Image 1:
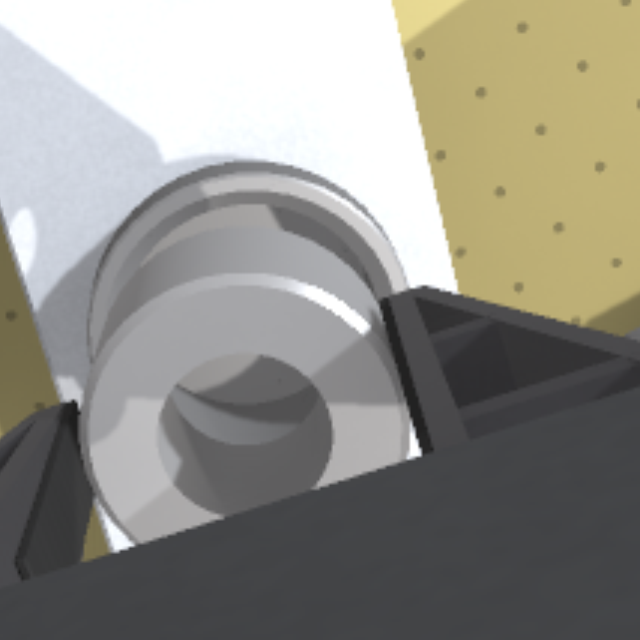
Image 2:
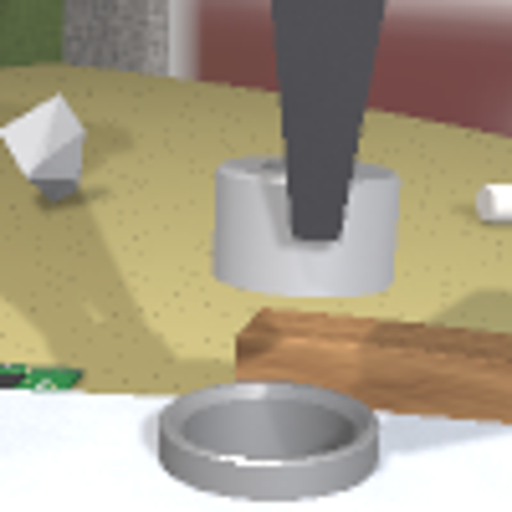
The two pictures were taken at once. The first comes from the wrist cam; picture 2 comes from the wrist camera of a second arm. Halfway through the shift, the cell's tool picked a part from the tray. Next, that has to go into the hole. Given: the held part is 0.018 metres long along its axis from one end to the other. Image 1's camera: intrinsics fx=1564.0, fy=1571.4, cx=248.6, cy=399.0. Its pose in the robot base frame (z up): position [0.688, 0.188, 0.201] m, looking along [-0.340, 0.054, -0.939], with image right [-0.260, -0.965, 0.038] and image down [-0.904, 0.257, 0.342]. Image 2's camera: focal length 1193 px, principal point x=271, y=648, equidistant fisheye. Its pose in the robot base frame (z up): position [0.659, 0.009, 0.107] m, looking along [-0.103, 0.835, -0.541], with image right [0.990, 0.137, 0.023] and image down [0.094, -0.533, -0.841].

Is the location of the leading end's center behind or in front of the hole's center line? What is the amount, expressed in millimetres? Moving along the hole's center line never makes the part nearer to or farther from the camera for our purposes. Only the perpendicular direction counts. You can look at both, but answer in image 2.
0 mm
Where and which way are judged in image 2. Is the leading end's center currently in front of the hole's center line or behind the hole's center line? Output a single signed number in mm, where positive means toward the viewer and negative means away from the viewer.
0
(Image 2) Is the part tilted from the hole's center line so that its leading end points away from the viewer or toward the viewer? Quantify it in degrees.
2 degrees toward
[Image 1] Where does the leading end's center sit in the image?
x=245, y=371
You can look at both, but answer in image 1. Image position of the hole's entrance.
x=251, y=337
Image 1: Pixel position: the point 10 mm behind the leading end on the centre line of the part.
x=245, y=406
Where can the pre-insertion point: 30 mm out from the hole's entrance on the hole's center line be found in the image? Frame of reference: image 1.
x=264, y=433
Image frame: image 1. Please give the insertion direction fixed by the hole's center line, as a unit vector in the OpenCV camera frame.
[-0.04, -0.34, 0.94]
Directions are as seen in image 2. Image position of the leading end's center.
x=302, y=275
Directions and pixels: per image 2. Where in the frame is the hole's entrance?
x=269, y=417
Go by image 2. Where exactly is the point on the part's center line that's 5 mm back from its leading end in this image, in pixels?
x=304, y=245
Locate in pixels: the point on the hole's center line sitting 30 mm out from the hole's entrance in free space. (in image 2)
x=273, y=245
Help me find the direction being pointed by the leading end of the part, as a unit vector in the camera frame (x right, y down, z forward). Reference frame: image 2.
[-0.05, 0.86, 0.51]
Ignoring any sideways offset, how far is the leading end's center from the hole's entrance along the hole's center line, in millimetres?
25 mm
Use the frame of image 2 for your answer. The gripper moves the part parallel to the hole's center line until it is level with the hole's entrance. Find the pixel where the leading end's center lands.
x=297, y=419
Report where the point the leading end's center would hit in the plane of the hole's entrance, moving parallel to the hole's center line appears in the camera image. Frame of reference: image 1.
x=237, y=299
